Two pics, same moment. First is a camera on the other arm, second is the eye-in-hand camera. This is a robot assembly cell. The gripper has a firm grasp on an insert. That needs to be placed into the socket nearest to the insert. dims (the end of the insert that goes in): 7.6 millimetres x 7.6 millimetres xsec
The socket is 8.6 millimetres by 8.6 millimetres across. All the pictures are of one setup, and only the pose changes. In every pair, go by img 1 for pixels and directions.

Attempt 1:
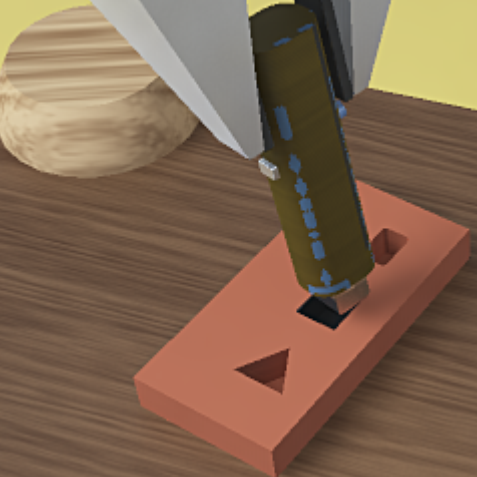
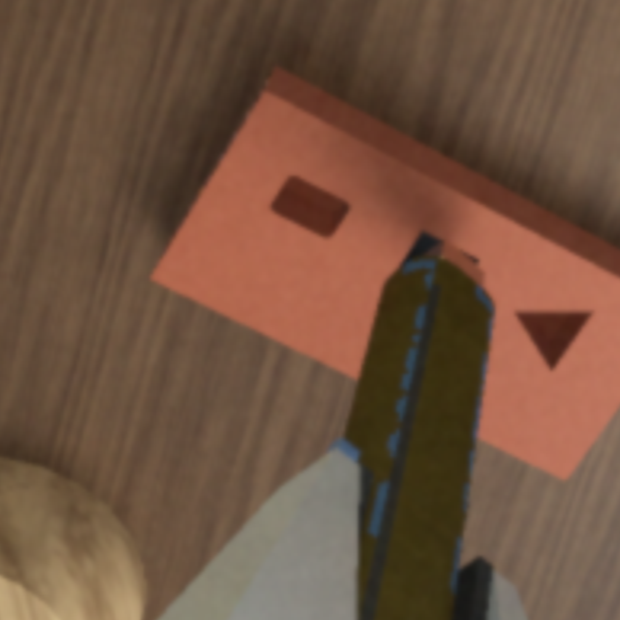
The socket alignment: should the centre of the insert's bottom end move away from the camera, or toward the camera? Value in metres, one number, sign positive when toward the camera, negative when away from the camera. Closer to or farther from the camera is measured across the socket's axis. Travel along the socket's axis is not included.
-0.0022

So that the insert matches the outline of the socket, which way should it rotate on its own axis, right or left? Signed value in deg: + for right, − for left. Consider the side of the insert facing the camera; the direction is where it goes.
15

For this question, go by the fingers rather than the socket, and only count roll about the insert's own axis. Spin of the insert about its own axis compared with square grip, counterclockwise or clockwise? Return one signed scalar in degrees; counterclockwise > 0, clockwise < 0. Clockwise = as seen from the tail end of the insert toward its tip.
0

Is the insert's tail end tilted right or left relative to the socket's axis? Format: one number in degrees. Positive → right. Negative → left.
-7
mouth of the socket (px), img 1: (328, 306)
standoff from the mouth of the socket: 0.0039 m

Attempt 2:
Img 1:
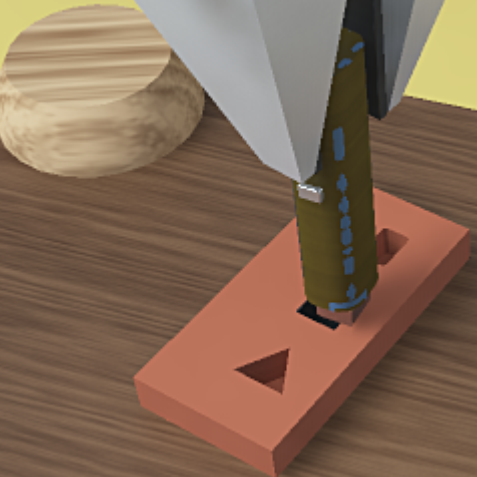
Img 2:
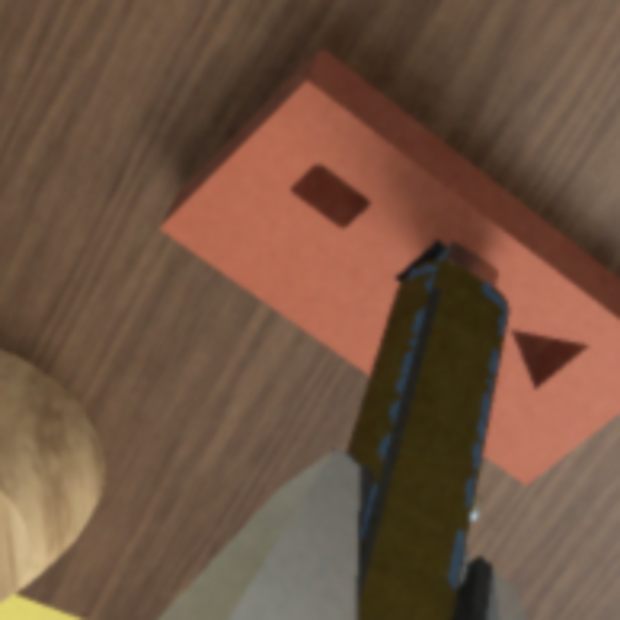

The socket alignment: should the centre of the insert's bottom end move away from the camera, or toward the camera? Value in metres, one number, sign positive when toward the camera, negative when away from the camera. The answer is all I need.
-0.0028

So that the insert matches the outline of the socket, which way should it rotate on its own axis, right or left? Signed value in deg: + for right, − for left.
-8

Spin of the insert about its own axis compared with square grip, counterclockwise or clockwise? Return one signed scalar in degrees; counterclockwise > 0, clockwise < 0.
12
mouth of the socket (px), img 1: (328, 306)
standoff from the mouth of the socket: 0.0011 m

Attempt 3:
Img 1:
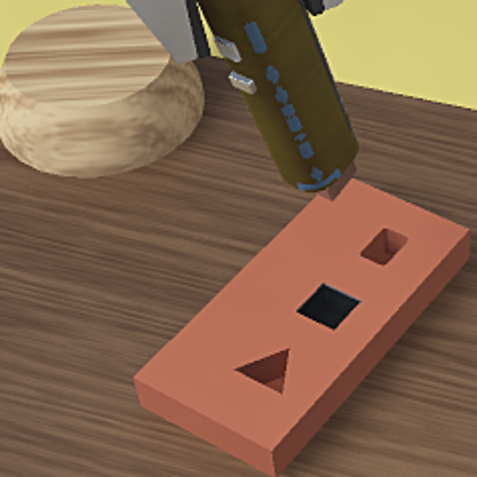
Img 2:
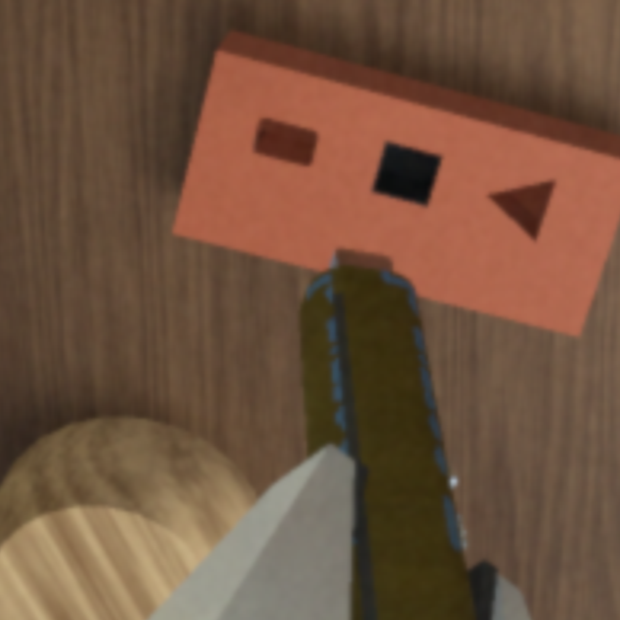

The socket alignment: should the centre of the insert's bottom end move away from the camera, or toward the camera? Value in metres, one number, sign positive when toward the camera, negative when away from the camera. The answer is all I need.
0.0025

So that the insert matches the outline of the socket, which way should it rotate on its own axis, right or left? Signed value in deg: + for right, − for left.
4

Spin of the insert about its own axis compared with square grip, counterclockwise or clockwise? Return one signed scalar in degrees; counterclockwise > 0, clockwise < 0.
27

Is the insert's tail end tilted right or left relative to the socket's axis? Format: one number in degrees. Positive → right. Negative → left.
-12
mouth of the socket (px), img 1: (328, 306)
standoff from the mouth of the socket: 0.0294 m

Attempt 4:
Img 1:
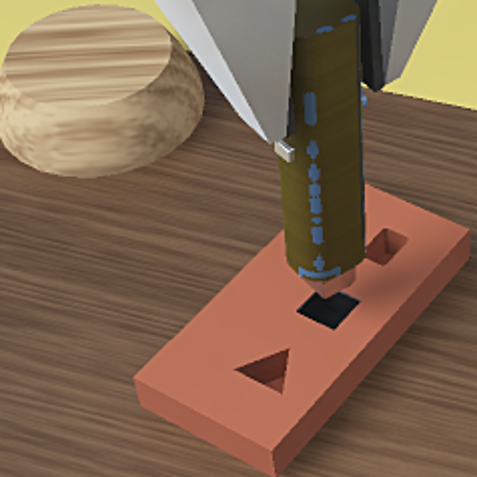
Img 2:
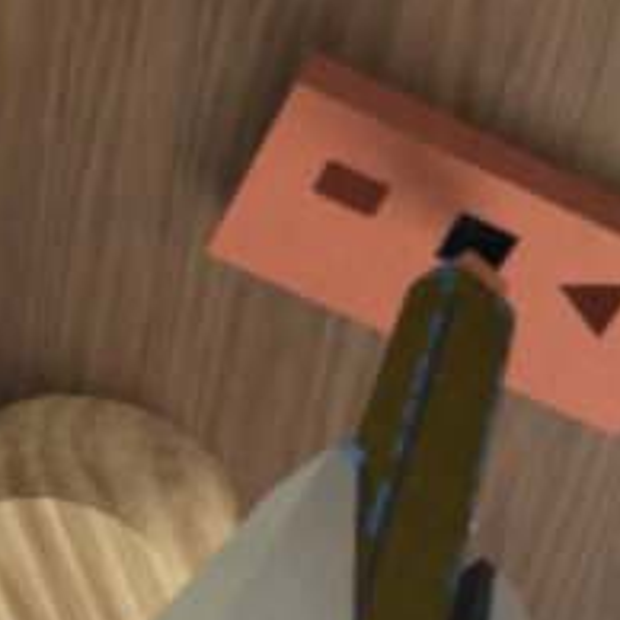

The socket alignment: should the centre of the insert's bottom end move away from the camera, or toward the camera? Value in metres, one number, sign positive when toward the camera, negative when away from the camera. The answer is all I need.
-0.0001

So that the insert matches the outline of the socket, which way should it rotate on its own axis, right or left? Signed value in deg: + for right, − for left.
17

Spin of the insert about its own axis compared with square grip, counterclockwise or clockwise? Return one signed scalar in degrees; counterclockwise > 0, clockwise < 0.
2

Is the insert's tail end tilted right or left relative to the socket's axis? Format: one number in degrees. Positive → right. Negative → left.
2
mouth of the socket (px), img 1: (328, 306)
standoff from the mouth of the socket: 0.0063 m

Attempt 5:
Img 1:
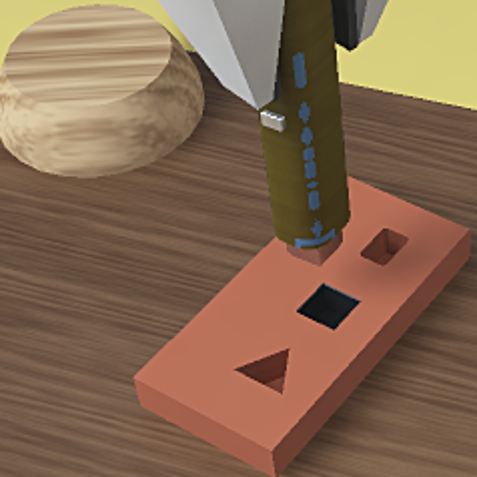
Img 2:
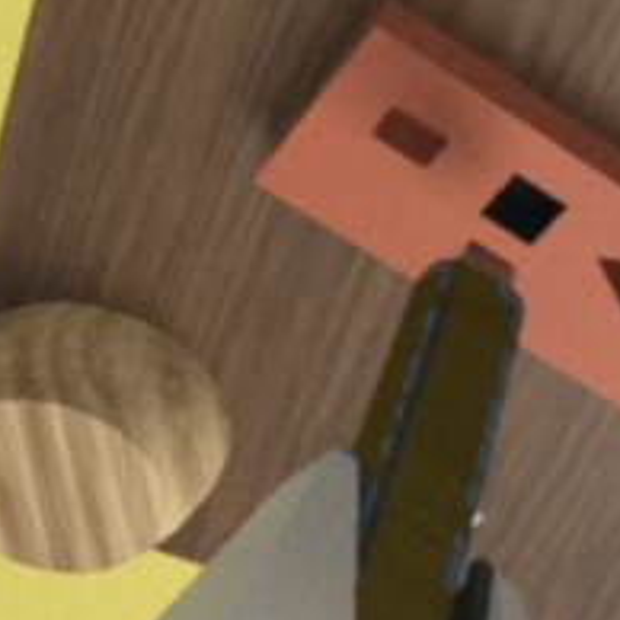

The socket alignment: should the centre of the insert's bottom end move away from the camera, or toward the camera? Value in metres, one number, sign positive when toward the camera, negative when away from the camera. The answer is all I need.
0.0048

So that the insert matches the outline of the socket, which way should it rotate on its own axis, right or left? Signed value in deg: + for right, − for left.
-2

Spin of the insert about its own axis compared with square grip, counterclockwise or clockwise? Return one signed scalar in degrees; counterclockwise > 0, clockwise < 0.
13

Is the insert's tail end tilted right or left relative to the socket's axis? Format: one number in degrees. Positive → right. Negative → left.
0
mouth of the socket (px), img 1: (328, 306)
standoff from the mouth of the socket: 0.0101 m

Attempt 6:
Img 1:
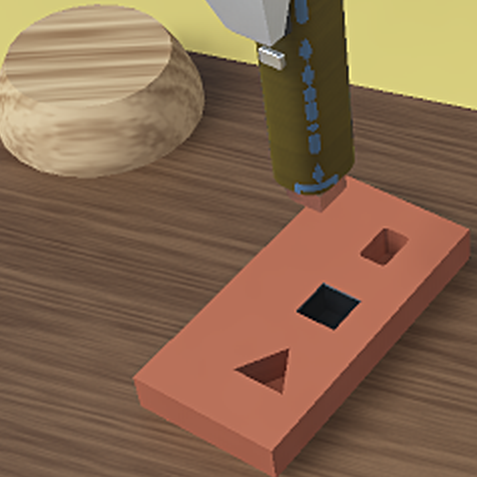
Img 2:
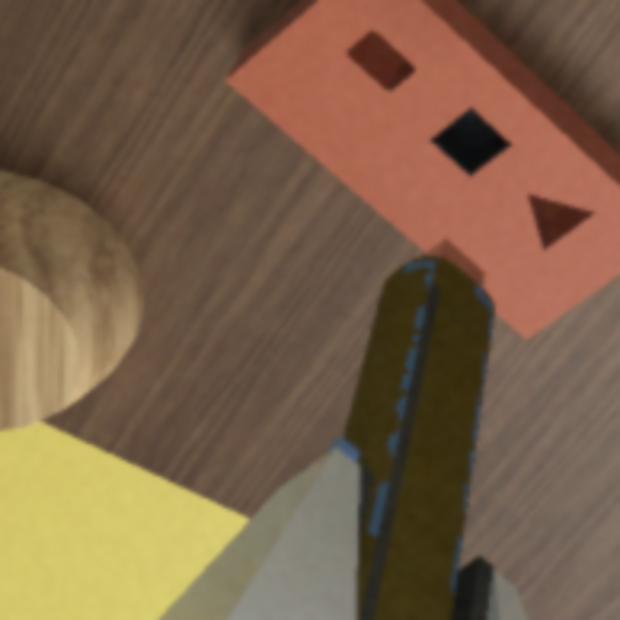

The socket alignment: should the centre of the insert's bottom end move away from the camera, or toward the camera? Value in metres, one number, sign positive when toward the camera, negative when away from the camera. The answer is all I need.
0.0000

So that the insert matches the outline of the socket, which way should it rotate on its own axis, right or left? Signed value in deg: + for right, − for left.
0

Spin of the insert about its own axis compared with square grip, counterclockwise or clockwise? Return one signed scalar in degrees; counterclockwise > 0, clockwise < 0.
0

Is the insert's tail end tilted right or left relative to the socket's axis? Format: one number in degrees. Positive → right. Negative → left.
0
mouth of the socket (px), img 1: (328, 306)
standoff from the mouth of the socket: 0.0285 m
